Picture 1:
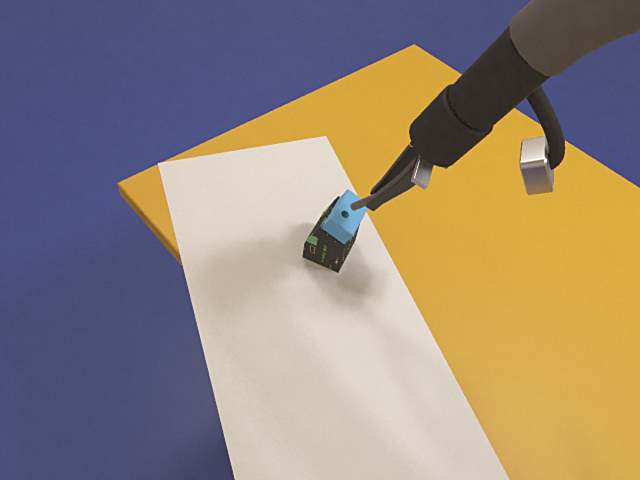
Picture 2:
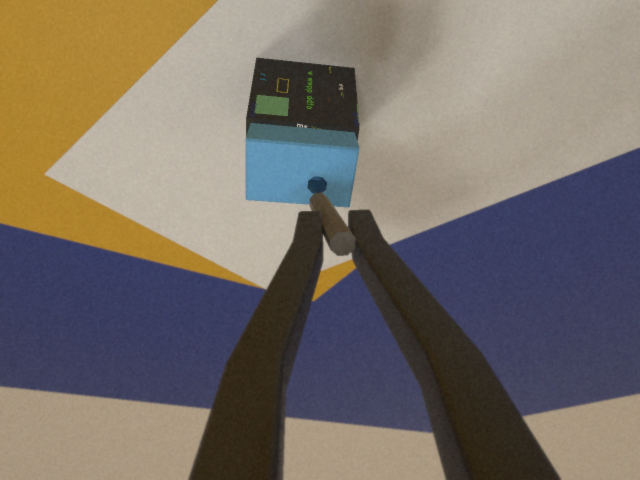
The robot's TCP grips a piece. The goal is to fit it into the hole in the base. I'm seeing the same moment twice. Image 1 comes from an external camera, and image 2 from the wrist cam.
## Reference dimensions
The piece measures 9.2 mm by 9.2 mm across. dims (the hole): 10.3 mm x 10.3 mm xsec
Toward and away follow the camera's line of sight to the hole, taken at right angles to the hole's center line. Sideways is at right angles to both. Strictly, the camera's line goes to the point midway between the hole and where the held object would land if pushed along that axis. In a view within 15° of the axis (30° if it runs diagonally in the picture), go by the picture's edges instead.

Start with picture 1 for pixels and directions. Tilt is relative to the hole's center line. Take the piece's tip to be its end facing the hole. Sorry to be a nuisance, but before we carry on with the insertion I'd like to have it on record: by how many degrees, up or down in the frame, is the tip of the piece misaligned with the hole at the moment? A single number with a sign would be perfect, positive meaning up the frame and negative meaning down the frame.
+15°
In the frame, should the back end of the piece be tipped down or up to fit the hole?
up
